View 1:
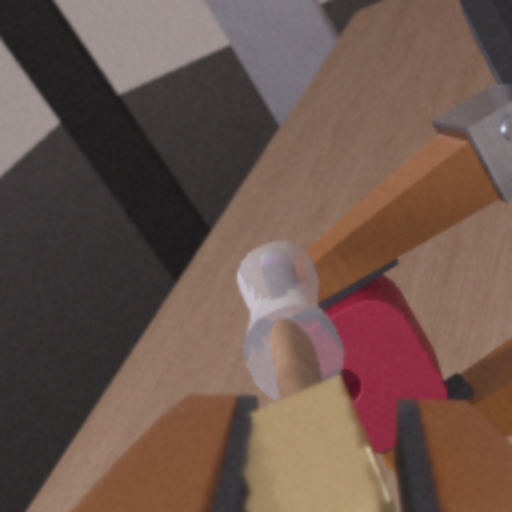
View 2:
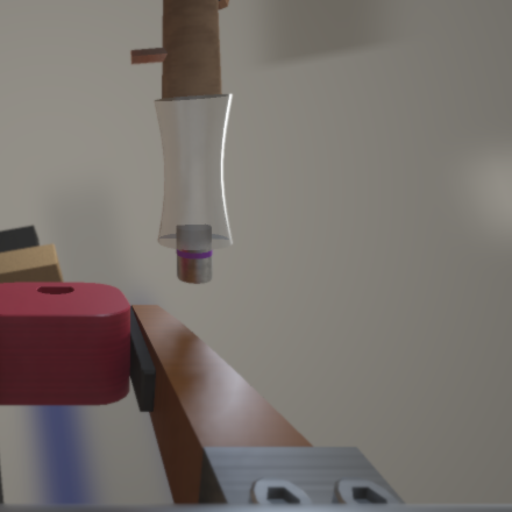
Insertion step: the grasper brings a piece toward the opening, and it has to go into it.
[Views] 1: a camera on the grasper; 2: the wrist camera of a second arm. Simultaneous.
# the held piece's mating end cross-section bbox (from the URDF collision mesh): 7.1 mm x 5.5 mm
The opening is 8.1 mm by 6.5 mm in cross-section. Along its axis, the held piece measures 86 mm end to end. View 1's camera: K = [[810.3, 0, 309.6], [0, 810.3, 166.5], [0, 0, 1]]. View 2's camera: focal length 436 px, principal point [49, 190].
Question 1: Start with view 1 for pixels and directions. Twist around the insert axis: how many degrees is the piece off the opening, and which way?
7°, clockwise

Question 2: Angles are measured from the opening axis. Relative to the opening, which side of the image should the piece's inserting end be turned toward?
Right

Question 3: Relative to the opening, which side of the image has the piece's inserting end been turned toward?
Left

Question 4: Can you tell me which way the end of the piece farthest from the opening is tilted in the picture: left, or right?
Right

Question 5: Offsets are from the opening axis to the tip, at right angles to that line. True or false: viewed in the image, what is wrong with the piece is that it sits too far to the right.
False

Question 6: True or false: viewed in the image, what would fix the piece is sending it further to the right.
True

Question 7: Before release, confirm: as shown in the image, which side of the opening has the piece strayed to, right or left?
Left

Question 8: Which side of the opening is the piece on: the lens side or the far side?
the lens side
